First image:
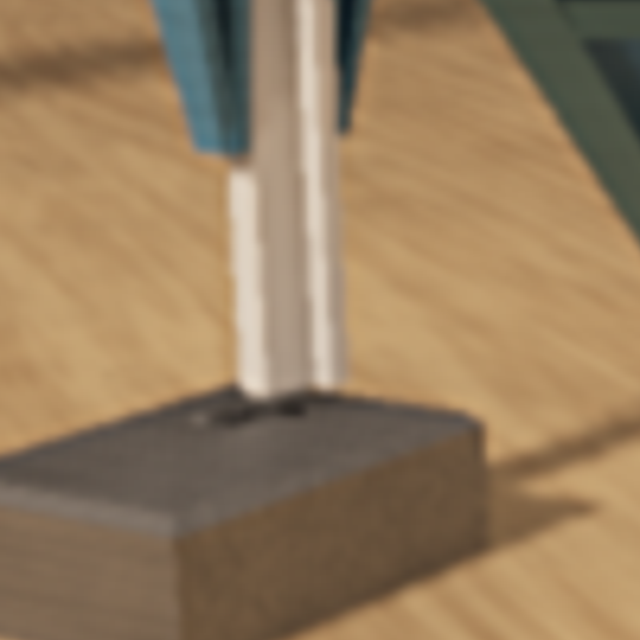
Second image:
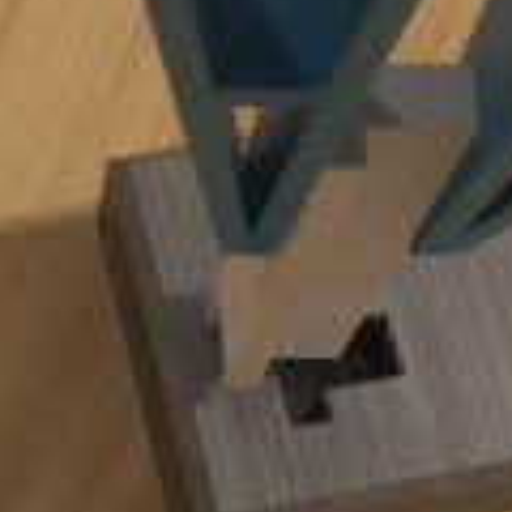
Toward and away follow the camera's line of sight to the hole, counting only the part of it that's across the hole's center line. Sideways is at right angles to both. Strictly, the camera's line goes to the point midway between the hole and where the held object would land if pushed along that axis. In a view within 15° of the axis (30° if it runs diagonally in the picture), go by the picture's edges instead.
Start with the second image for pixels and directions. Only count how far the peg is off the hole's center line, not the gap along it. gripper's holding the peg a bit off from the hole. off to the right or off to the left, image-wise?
to the left

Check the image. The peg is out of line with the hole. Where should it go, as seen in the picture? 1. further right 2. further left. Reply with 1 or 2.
1

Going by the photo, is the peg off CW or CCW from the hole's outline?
It's off 11° CW.
